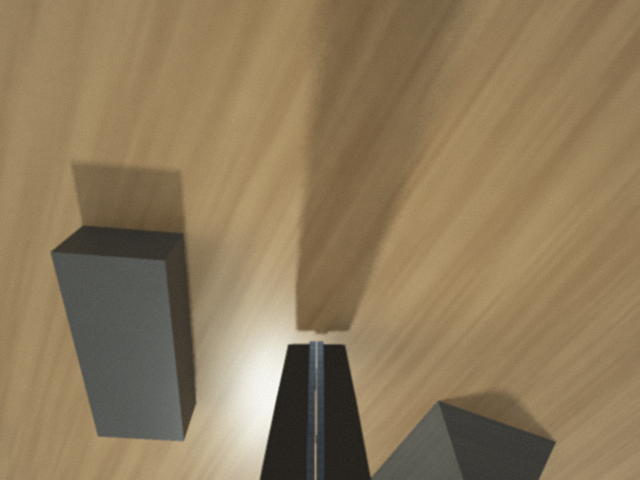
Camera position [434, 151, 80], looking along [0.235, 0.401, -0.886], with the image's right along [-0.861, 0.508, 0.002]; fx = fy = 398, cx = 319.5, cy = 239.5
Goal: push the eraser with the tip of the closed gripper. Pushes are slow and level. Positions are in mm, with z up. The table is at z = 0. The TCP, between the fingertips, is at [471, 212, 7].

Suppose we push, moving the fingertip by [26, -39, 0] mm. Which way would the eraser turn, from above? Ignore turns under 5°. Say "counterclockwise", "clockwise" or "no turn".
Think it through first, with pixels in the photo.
The push goes from [316, 357] to [126, 287].
In the photo, it goes mostly left.
The center of mass is at [137, 342].
The push's line passes above the center of mass.
Pushing left, above the center of mass, turns it counterclockwise.
Answer: counterclockwise
